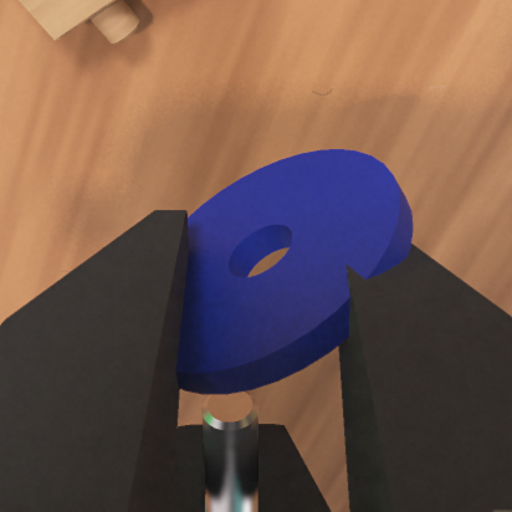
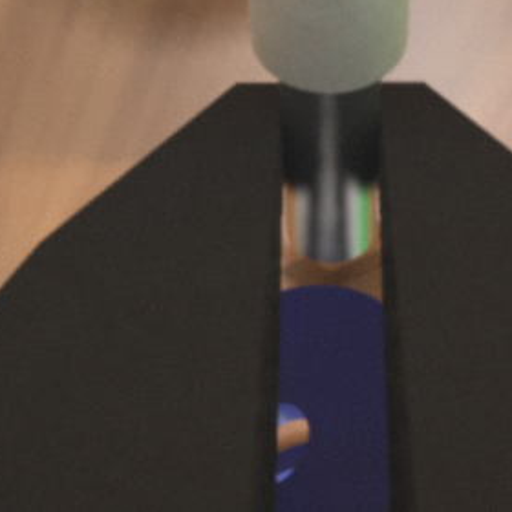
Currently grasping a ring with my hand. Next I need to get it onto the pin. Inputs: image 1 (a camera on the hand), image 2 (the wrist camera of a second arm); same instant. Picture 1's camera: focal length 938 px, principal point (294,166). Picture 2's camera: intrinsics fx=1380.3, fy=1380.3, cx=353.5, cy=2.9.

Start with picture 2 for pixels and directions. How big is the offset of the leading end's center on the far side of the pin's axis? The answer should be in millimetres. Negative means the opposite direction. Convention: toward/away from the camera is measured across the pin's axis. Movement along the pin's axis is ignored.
-6.3
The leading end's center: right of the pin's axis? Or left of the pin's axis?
left
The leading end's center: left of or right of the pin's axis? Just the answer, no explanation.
left
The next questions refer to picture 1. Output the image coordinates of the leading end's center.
(276,273)
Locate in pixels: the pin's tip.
(230,404)
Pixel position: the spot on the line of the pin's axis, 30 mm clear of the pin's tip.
(226,261)
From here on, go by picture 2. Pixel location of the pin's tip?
(331,230)
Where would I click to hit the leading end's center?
(271,444)
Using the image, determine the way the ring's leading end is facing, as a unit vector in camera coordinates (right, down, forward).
[-0.48, -0.61, -0.63]
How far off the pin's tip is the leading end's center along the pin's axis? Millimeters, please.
33.1 mm
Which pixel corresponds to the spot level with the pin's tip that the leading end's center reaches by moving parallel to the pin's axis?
(259,286)
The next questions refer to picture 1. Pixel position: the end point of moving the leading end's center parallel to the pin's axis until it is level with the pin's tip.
(274,435)
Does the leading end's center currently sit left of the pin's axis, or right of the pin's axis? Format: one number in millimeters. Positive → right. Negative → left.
7.1
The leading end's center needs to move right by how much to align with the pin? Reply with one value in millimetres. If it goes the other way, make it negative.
-7.1
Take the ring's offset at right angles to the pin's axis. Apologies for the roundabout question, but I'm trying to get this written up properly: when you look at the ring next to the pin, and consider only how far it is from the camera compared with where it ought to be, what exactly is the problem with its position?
It's too close to the camera
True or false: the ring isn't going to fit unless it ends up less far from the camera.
False
